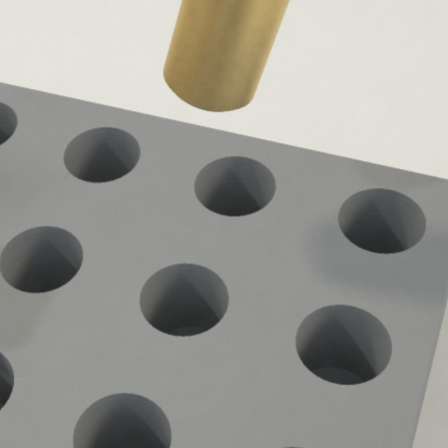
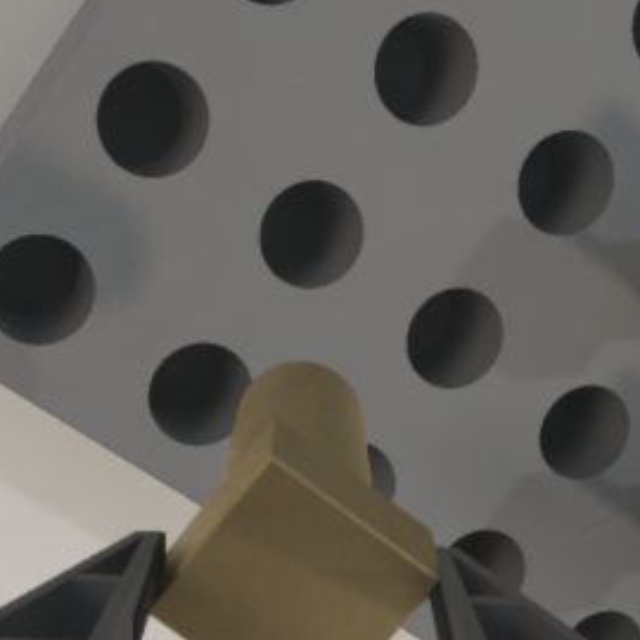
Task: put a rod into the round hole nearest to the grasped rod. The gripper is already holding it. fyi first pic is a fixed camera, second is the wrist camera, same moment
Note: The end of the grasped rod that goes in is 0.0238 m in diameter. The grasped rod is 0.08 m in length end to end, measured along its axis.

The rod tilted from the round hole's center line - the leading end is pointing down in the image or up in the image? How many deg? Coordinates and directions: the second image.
0°
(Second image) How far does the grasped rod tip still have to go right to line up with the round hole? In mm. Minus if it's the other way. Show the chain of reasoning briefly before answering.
Leading end at [300, 419], round hole at [201, 395]
Gap along the axis ≈ 47.3 mm
Pushed straight in, it lands at [241, 361]
Its miss has a component of 40.5 px right
Scale that way ≈ 4.33 px/mm
Offset = 40.5 / 4.33 = 9.4 mm
Answer: -9.4
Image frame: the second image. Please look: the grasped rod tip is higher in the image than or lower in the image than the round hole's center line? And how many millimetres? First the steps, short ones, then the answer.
Leading end at [300, 419], round hole at [201, 395]
Gap along the axis ≈ 47.3 mm
Pushed straight in, it lands at [241, 361]
Its miss has a component of 30.9 px up in the image
Scale that way ≈ 4.29 px/mm
Offset = 30.9 / 4.29 = 7.2 mm
Answer: Higher, 7.2 mm
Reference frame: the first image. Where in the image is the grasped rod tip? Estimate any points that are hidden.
[207, 86]
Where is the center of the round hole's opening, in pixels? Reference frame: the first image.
[234, 185]
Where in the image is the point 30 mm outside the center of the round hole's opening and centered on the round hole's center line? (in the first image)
[234, 110]
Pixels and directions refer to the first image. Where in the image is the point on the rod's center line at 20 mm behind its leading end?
[228, 19]
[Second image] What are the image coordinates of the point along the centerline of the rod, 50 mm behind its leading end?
[295, 513]
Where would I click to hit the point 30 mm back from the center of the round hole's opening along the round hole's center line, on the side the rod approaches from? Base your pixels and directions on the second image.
[231, 433]
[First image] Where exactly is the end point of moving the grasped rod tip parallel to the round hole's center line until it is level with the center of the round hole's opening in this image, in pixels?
[211, 210]
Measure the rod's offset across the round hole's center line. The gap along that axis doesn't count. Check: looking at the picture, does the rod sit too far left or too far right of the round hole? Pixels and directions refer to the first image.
Too far left
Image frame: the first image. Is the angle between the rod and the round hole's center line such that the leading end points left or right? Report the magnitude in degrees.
Left, 16°
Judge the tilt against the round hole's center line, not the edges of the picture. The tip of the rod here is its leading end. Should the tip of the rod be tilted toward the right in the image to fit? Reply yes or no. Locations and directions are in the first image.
yes
